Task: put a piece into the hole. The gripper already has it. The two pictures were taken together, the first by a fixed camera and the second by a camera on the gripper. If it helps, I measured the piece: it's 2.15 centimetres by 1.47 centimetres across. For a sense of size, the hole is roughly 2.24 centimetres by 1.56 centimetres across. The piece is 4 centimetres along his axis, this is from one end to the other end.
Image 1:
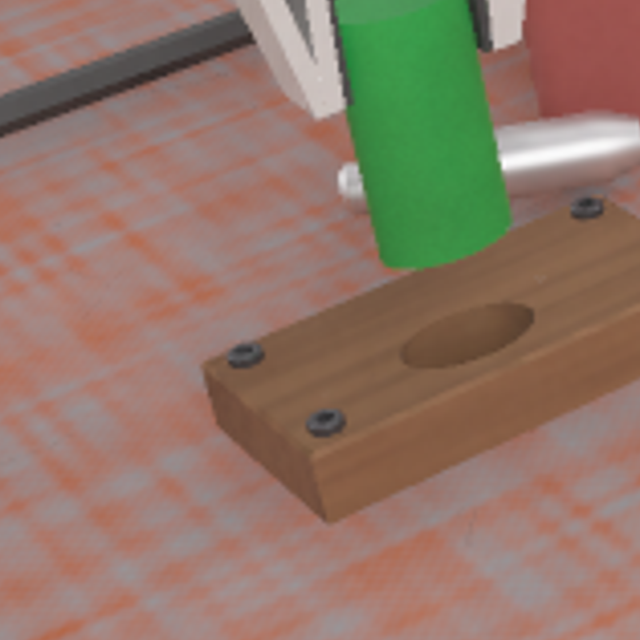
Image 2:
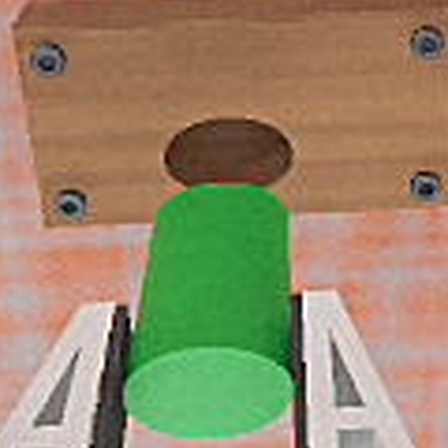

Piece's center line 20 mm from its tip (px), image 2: (215, 297)
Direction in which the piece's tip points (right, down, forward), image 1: [0.10, 0.86, 0.50]
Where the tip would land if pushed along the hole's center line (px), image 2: (225, 166)
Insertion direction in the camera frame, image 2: [-0.06, -0.42, 0.91]
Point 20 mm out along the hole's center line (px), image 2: (224, 218)
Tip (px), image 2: (221, 222)
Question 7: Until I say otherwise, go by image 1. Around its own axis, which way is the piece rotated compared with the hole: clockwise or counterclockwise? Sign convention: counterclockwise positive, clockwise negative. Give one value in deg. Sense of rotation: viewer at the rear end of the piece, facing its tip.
0
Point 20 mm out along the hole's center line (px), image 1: (442, 223)
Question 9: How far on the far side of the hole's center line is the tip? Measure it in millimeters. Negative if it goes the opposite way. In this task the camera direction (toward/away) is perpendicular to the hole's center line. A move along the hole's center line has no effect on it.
-2
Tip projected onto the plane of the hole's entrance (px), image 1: (469, 340)
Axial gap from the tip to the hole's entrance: 18 mm
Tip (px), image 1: (446, 238)
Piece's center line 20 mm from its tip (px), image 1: (420, 121)
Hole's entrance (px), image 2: (229, 157)
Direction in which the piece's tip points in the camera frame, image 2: [-0.06, -0.42, 0.91]
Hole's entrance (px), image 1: (467, 335)
